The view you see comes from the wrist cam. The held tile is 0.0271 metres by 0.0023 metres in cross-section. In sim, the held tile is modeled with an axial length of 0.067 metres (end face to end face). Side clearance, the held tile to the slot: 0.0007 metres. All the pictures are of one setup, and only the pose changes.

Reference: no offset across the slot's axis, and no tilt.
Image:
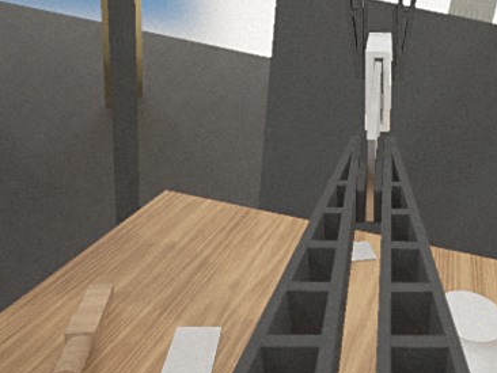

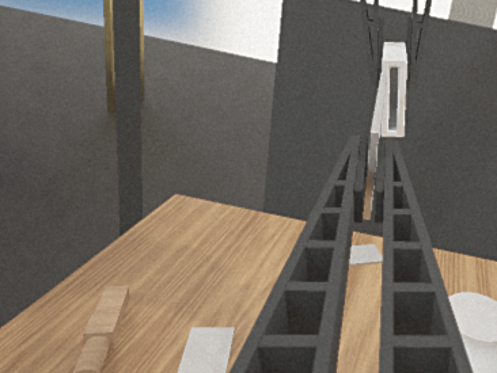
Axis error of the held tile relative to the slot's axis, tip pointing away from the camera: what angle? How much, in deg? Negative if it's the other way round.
4
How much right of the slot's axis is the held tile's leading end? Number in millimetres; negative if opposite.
-5.2
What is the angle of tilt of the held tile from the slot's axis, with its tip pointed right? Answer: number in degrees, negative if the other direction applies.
1
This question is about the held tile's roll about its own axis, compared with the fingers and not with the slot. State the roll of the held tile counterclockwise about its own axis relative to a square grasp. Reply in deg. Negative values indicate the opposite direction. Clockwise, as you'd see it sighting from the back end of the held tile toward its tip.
-5
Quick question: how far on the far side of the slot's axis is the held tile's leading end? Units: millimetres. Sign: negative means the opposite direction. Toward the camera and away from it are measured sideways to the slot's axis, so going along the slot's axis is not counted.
-1.2
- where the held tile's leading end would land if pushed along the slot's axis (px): (381, 97)

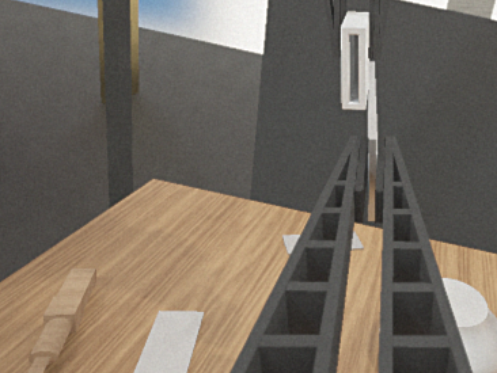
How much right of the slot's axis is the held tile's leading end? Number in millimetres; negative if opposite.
8.5
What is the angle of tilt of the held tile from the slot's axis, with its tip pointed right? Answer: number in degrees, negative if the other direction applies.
-3
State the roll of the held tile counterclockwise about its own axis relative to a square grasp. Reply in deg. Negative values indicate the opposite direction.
0
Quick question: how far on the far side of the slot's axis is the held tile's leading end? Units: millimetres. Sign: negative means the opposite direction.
6.3
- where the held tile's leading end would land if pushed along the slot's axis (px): (371, 88)

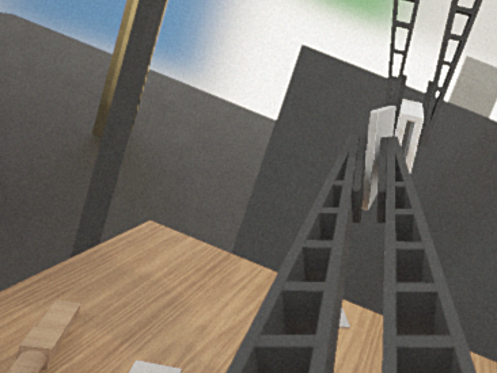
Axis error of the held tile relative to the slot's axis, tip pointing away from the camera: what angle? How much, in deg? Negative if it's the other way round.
11
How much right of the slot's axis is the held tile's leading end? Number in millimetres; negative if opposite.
-6.5
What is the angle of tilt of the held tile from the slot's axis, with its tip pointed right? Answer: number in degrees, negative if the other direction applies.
3
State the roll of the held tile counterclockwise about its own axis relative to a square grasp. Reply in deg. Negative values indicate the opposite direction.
-5
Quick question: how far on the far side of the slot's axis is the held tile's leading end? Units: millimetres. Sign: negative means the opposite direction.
-8.3
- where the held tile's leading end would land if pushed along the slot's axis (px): (390, 133)
